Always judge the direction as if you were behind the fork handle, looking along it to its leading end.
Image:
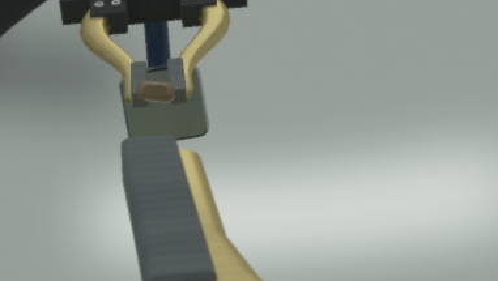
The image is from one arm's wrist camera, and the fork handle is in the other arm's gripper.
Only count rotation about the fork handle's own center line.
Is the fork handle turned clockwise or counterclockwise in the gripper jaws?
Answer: Counterclockwise

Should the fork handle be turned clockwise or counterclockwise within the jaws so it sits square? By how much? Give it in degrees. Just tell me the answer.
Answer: Clockwise, 9°
